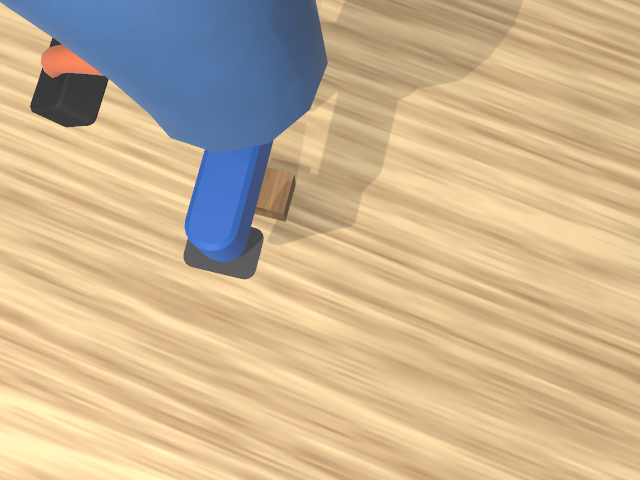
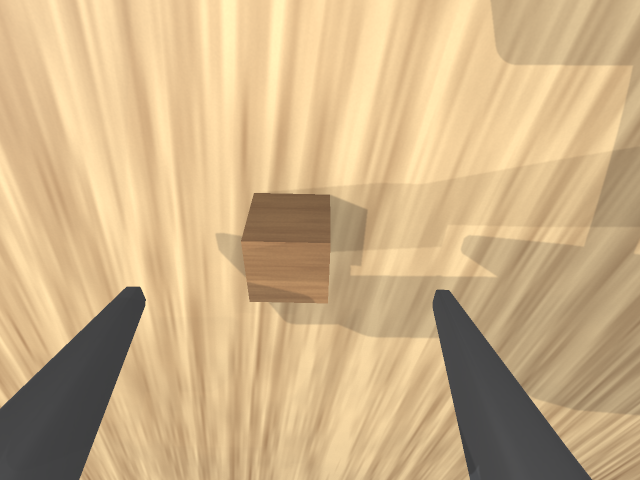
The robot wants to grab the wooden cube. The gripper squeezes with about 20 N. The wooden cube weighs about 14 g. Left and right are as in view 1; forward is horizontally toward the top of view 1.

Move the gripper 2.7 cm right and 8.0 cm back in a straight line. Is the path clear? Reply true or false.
true
